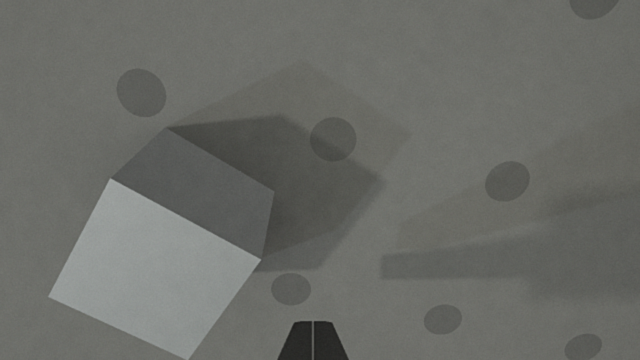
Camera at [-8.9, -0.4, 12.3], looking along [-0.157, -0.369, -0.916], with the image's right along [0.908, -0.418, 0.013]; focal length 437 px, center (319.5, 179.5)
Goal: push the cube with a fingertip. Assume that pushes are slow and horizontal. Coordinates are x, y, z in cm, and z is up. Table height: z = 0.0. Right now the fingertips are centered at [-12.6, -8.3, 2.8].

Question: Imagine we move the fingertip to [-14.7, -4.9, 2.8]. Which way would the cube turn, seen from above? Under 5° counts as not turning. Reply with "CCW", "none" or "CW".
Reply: none

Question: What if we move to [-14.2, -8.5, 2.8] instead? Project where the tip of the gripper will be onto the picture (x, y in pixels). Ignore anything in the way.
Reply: [264, 357]

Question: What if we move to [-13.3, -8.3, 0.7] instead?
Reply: [292, 291]
